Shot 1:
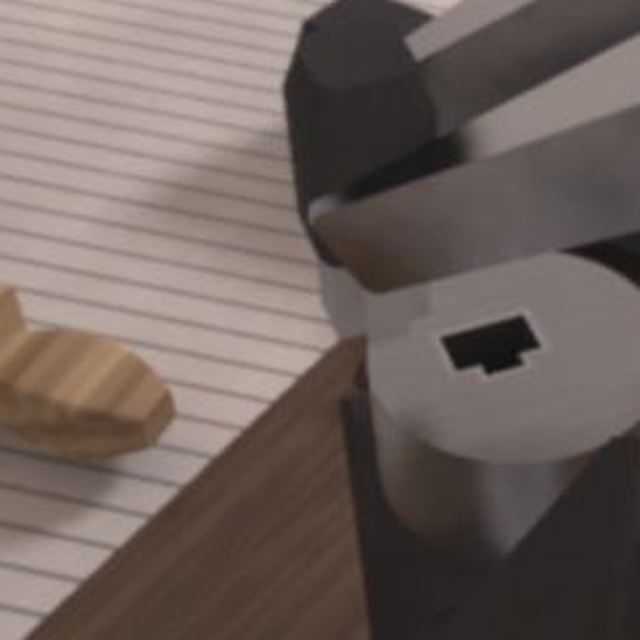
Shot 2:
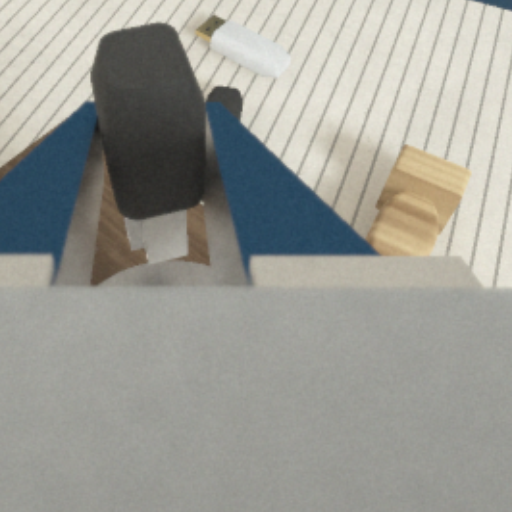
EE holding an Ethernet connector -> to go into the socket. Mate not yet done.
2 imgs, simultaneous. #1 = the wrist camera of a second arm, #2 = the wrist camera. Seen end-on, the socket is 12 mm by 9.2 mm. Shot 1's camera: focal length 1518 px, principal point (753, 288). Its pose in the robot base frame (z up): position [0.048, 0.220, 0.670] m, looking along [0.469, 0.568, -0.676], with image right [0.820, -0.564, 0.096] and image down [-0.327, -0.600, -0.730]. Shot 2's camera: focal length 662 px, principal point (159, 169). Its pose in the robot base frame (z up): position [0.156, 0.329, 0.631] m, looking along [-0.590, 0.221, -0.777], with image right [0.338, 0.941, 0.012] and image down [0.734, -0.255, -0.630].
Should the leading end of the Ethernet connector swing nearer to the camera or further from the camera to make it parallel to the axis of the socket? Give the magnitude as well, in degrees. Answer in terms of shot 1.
nearer, 4°
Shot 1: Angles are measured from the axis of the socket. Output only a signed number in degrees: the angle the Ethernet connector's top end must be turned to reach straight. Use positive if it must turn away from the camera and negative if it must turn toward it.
4
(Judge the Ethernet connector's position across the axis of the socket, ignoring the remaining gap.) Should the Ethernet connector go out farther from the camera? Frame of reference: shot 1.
Yes
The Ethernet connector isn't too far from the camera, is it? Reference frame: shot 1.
No, it isn't.
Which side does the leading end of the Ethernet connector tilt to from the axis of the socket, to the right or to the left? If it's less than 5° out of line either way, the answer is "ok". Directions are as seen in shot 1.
ok
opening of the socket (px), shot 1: (490, 342)
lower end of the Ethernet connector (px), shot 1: (376, 310)
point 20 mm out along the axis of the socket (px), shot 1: (487, 229)
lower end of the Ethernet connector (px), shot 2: (160, 232)
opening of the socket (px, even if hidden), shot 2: (184, 342)
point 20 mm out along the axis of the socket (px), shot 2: (190, 284)
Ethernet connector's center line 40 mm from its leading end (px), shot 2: (143, 54)
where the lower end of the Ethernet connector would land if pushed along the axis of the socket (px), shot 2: (159, 268)
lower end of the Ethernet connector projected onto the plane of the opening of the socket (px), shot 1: (383, 378)
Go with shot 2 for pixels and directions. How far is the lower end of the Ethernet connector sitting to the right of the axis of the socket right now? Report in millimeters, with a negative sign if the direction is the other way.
-5.2
